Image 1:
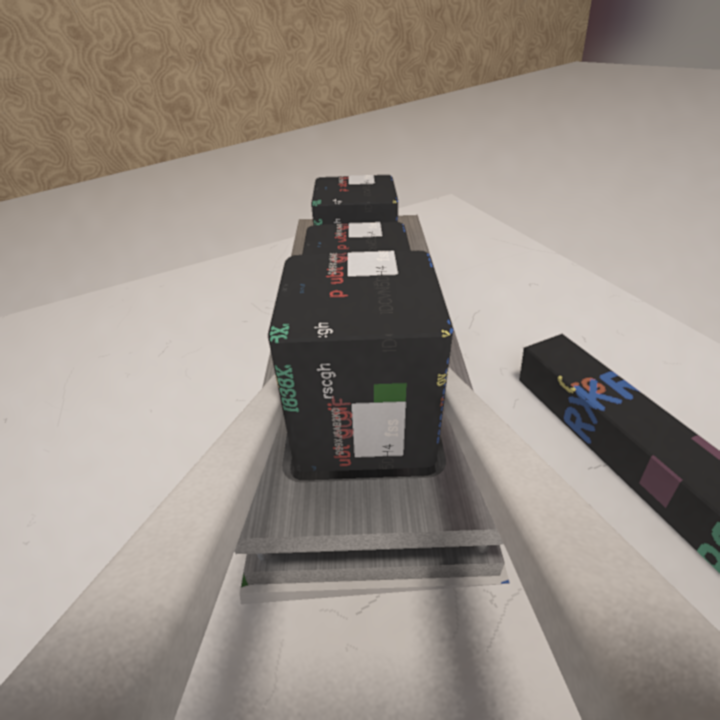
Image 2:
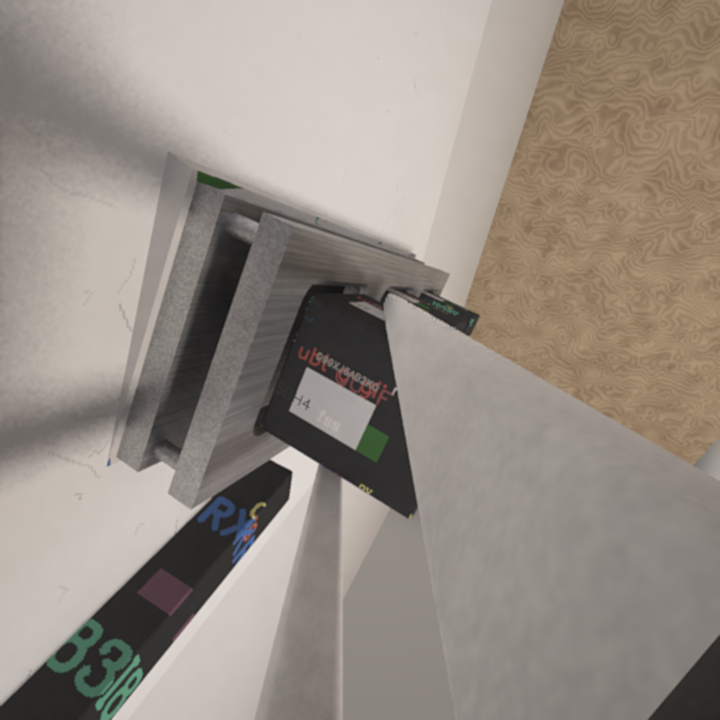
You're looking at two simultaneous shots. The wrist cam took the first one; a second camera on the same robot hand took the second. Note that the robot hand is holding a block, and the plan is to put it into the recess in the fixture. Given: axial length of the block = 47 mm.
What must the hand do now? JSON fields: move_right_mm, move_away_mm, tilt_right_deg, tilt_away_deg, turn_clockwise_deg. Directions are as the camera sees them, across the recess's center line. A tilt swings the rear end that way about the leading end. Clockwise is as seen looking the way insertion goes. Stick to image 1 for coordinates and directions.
{"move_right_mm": -0.3, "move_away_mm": 0.0, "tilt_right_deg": 0, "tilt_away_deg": 0, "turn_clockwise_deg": 0}
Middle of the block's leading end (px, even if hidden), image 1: (363, 417)
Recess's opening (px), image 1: (362, 417)
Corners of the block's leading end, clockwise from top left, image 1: (305, 377), (418, 373), (435, 466), (295, 471)
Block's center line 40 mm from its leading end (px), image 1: (359, 310)
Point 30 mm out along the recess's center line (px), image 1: (359, 342)
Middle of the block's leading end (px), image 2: (317, 355)
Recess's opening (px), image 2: (317, 354)
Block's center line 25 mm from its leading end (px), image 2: (389, 394)
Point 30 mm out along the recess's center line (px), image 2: (404, 401)
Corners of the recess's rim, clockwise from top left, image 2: (310, 287), (368, 289), (321, 399), (253, 433)
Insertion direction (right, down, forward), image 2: [-0.86, -0.45, 0.25]
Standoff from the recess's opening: 0.2 mm
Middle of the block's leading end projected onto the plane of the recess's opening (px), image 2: (316, 355)
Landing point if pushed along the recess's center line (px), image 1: (363, 417)
